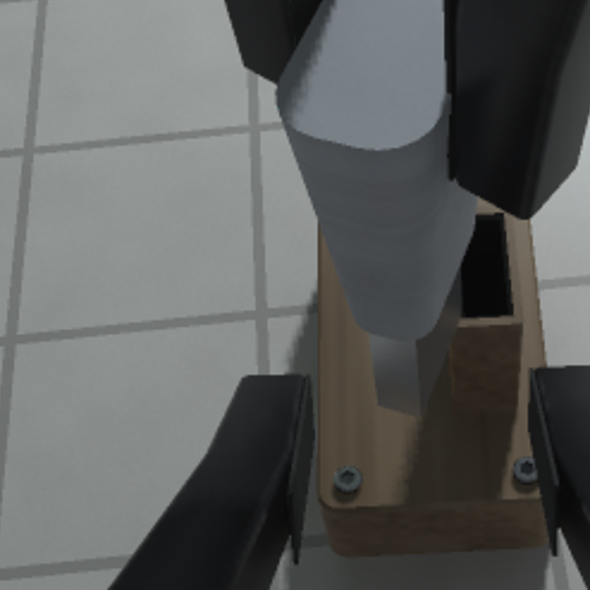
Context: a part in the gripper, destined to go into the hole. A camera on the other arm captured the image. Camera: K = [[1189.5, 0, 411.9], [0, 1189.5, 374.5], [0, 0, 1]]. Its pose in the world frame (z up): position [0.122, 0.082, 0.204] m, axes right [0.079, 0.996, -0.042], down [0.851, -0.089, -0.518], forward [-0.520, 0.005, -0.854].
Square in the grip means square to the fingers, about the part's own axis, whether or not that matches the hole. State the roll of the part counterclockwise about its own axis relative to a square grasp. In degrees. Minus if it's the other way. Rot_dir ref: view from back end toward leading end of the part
18

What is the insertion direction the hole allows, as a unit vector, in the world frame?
[0.00, 0.00, -1.00]

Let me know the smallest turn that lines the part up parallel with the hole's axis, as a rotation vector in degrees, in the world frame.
[0, 0, 0]

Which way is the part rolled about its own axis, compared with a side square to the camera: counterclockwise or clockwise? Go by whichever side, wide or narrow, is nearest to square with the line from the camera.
Clockwise

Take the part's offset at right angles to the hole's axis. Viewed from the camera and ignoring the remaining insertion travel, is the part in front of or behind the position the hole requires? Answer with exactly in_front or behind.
in_front

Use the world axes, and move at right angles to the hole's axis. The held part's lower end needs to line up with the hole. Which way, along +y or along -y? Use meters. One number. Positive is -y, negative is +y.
-0.0115

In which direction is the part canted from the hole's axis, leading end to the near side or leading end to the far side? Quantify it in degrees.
0 deg

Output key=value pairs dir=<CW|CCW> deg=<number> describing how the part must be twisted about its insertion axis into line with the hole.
dir=CCW deg=22

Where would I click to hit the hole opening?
(482, 264)

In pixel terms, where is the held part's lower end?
(420, 363)

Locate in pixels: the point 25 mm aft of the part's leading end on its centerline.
(414, 266)

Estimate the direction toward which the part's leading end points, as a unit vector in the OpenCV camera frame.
[0.04, 0.51, 0.86]

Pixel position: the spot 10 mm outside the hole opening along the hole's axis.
(483, 225)

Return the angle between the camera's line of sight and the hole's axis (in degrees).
37

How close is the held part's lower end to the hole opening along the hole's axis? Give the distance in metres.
0.0004 m

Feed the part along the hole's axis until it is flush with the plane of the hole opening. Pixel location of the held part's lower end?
(420, 364)

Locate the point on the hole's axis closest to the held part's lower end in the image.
(482, 263)

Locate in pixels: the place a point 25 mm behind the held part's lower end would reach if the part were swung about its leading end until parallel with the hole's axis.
(414, 265)

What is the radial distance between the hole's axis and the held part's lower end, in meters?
0.0213
